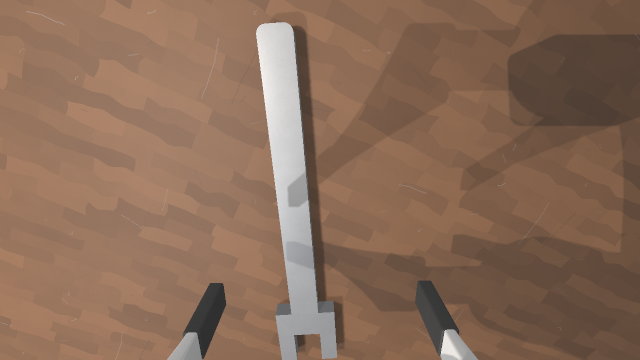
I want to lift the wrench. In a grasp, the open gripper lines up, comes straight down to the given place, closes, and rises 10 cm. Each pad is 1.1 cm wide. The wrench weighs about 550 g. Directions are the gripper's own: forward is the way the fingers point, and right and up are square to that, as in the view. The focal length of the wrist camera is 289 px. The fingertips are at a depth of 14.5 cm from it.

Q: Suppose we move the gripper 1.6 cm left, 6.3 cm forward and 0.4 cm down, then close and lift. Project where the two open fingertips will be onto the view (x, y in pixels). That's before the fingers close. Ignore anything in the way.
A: [230, 236] and [365, 235]

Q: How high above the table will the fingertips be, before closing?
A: 0.7 cm

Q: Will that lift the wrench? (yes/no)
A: yes
